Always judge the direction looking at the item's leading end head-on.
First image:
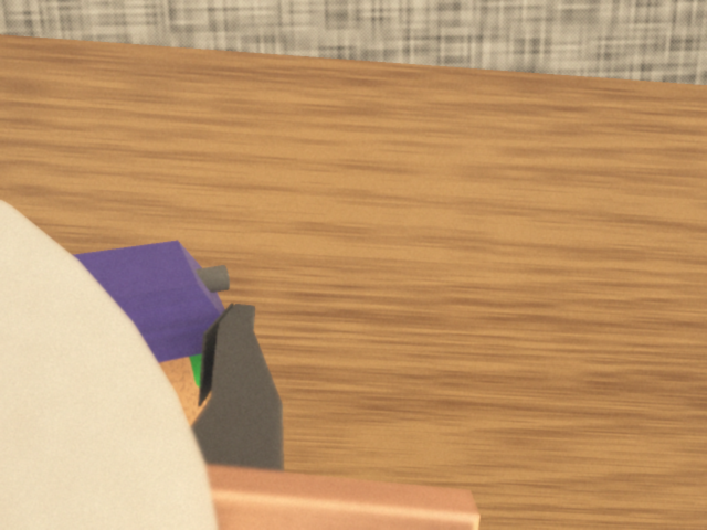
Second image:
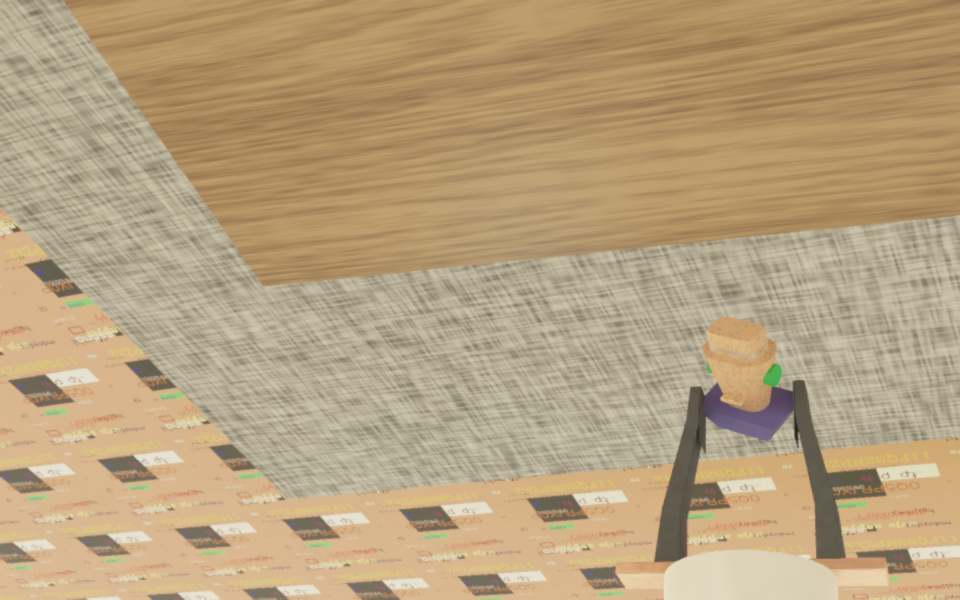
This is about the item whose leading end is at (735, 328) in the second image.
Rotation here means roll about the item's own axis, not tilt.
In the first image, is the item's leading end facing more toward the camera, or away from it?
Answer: away

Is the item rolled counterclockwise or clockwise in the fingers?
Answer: clockwise
